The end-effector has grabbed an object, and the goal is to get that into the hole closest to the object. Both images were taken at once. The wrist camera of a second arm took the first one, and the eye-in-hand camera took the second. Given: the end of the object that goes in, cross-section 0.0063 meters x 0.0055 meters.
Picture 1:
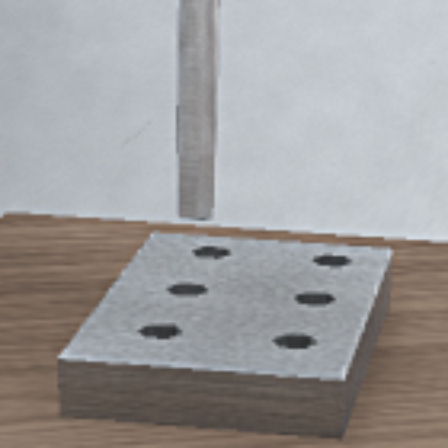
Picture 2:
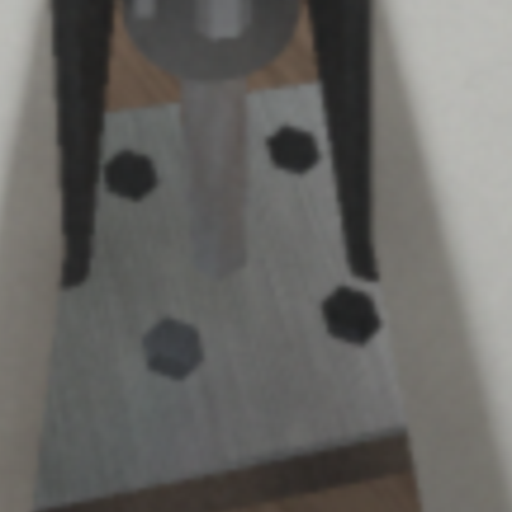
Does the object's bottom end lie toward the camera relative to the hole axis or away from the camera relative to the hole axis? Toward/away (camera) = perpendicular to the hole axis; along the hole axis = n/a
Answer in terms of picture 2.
away
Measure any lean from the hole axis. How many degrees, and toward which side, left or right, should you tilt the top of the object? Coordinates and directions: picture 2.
8 degrees, right
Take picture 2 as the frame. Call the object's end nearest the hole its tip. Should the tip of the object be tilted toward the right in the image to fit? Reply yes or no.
no
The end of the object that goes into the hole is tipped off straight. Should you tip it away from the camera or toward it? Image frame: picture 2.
toward
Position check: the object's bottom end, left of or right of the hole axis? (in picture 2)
right
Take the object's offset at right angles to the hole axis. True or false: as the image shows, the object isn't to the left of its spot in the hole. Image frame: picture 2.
True
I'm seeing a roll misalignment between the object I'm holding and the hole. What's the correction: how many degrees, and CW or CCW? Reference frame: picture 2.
14° CCW
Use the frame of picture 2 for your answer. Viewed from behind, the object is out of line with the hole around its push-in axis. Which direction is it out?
Clockwise
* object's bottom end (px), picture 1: [195, 218]
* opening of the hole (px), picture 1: [187, 289]
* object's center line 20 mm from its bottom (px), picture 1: [197, 87]
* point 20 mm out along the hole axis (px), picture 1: [186, 168]
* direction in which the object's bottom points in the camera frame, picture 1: [-0.04, 0.94, 0.33]
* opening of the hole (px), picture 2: [172, 348]
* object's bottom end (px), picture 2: [218, 254]
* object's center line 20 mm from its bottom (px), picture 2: [215, 144]
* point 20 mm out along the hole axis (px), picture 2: [195, 242]
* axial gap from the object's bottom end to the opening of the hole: 13.2 mm
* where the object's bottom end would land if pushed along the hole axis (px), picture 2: [202, 322]
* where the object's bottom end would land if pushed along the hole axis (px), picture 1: [195, 298]
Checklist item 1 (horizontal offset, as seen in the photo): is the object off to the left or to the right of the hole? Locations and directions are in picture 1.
Right
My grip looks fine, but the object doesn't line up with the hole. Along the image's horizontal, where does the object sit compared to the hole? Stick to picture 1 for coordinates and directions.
To the right of it.
